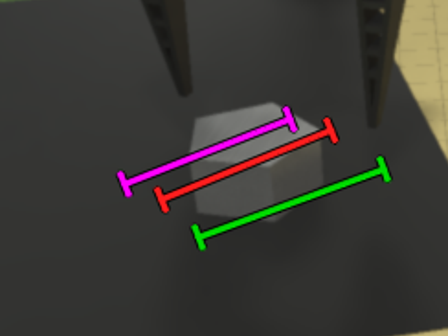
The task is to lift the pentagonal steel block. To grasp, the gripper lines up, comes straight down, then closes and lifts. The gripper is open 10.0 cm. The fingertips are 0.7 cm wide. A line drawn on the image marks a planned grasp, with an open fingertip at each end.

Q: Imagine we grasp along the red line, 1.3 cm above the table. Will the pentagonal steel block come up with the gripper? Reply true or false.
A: true
